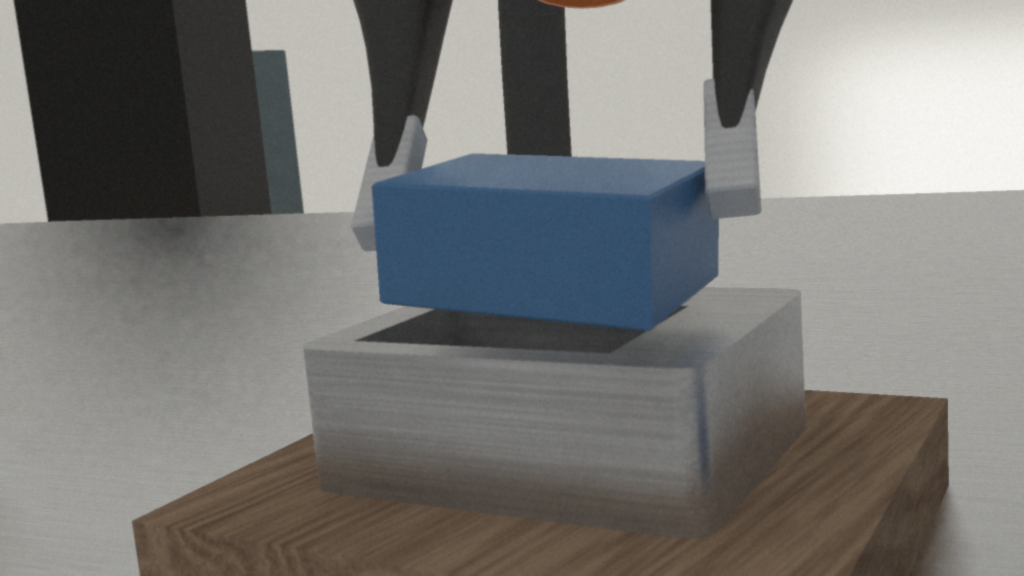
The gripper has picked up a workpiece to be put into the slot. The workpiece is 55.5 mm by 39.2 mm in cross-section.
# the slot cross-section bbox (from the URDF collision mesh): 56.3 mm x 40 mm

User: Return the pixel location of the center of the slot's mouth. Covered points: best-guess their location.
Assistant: (523, 323)

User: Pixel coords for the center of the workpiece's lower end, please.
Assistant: (552, 291)

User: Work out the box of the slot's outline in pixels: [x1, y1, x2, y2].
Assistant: [353, 300, 689, 353]

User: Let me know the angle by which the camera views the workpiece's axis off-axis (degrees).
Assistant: 75°

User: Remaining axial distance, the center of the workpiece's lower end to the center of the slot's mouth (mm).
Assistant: 7.2 mm

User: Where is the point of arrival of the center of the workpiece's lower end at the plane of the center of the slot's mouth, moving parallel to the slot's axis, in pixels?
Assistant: (555, 326)

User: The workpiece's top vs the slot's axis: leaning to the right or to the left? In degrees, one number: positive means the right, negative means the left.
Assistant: 2

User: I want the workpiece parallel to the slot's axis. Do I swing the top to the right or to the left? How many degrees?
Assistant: Left, 2°

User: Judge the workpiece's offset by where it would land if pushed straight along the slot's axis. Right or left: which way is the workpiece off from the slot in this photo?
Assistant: It's off to the right.

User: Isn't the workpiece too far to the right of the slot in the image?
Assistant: Yes

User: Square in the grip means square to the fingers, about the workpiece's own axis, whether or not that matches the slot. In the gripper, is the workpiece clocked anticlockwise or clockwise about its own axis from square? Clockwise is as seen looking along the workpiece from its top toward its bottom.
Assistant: Clockwise

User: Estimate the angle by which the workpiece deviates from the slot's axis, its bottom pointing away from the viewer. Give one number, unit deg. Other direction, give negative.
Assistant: 4

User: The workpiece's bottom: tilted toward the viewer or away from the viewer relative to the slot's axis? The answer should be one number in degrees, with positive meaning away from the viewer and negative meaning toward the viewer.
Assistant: 4

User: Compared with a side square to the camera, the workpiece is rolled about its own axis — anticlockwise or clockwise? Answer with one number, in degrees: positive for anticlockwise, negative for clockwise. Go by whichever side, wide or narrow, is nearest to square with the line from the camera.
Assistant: -25

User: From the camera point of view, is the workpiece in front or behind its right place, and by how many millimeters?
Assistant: In front, 5.5 mm

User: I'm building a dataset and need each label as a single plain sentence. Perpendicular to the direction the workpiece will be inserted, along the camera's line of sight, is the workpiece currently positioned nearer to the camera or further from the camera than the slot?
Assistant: It is positioned nearer to the camera.

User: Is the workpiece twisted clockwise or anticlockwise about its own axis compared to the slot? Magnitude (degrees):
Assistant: Anticlockwise, 2°

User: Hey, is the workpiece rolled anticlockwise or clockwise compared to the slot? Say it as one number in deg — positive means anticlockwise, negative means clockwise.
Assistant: 2
